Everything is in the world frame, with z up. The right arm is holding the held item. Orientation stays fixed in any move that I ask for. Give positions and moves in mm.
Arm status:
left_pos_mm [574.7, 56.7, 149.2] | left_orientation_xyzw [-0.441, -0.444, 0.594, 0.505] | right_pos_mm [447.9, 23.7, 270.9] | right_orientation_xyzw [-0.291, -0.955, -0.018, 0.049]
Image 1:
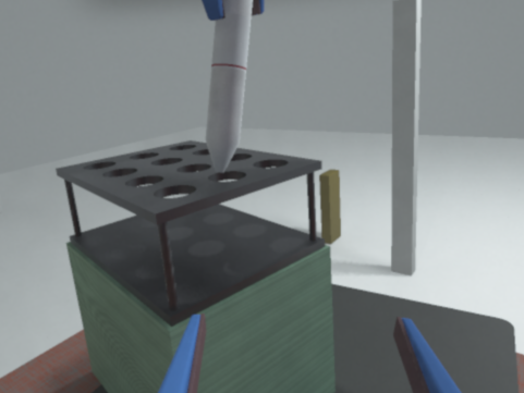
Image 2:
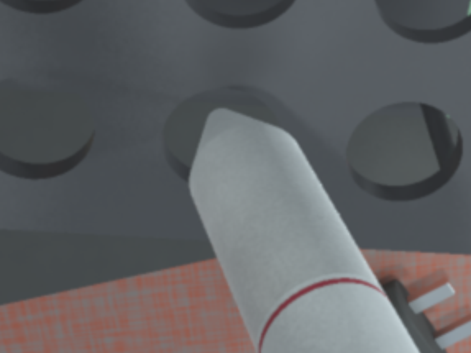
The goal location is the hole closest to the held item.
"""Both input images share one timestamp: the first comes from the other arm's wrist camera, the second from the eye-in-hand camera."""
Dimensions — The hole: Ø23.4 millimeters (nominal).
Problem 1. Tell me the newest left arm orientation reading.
[-0.441, -0.444, 0.594, 0.505]
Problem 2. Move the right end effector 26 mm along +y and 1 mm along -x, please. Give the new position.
[446.9, 49.7, 270.9]
